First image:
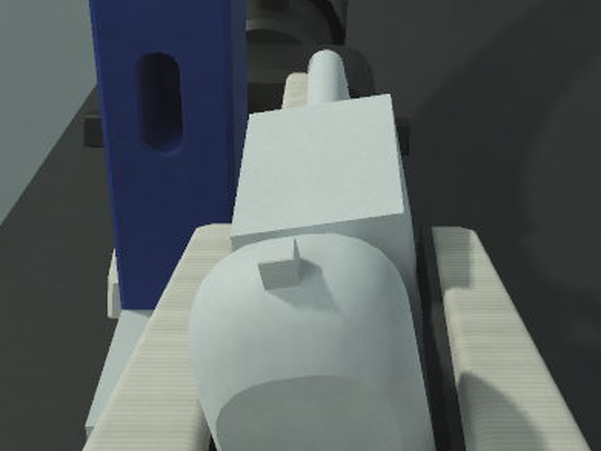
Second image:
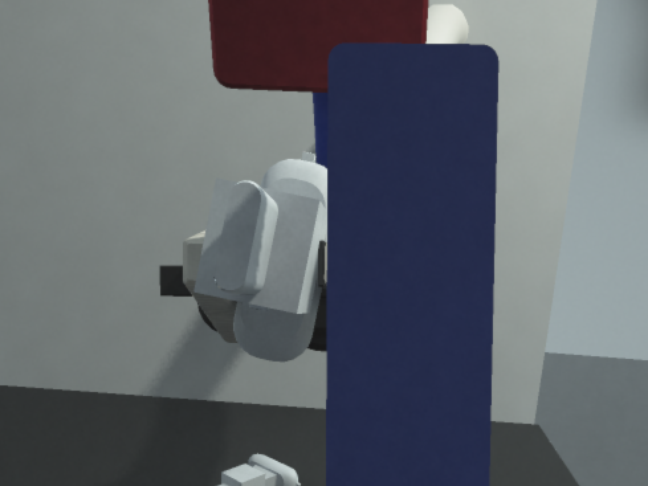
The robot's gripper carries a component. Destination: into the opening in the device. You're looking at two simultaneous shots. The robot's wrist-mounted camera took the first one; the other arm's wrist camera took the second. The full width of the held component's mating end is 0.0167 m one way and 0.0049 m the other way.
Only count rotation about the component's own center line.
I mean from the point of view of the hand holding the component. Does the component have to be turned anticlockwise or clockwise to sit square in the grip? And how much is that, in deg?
11.2° clockwise

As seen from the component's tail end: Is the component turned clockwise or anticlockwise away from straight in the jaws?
anticlockwise

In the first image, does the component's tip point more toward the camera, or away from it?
away
